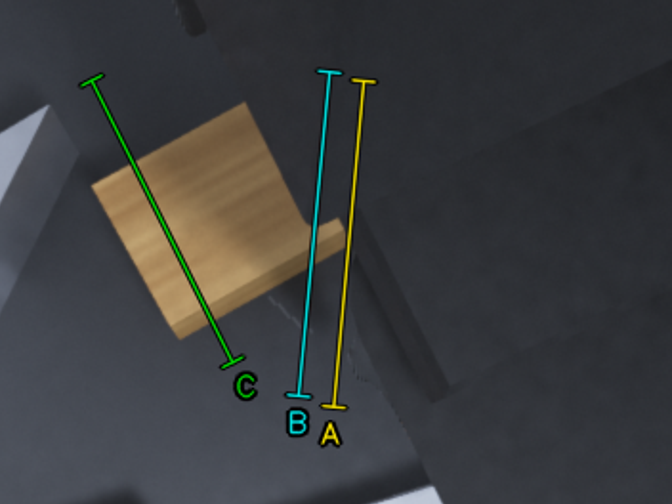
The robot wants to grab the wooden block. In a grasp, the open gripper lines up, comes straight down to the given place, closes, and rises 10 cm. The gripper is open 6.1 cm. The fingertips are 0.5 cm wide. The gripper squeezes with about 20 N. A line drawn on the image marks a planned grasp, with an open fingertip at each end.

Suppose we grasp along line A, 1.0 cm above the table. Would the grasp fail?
Yes.
